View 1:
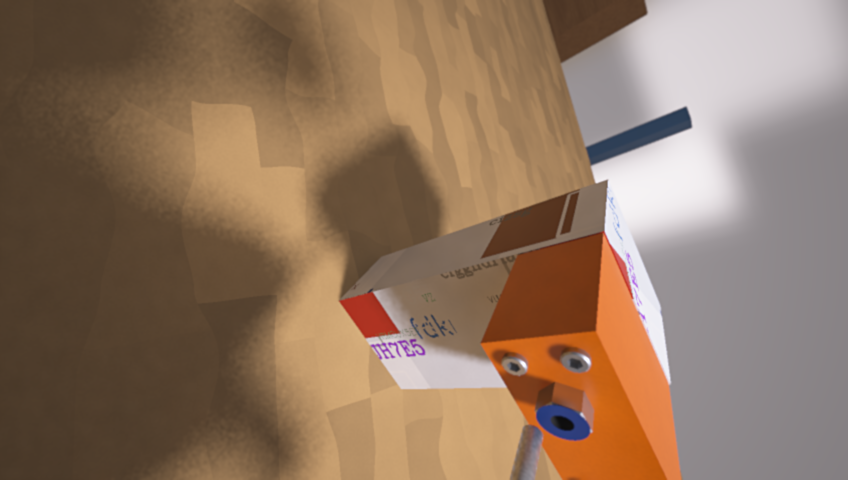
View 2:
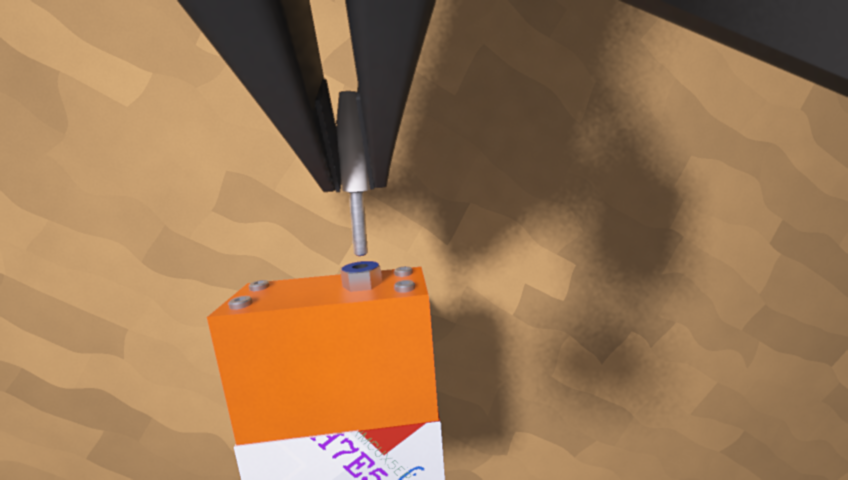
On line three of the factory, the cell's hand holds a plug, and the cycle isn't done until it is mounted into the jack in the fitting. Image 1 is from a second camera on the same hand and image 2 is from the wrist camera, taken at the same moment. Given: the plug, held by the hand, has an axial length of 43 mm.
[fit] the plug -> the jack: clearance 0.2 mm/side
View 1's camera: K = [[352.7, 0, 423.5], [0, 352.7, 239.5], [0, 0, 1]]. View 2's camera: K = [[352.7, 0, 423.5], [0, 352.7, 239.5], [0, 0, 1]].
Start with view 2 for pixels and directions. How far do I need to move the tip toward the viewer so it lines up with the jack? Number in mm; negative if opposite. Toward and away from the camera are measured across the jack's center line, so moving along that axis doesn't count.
5.6

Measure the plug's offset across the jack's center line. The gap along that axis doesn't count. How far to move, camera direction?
5.6 mm toward the camera.

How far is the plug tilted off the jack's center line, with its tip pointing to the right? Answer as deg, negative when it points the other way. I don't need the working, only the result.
-2.3

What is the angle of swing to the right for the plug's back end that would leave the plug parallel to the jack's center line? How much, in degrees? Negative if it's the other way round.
-2.3

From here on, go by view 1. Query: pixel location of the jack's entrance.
[562, 423]

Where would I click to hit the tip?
[533, 429]

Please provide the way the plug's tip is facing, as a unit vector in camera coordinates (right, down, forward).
[0.44, -0.46, 0.77]

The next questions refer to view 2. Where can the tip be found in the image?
[361, 254]

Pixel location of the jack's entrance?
[360, 266]

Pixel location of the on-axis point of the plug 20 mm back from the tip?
[355, 182]

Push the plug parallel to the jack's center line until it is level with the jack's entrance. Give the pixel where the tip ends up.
[361, 260]

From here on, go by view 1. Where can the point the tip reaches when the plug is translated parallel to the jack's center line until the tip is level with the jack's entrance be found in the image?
[534, 422]

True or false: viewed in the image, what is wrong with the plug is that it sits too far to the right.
False

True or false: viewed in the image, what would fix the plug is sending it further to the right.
True
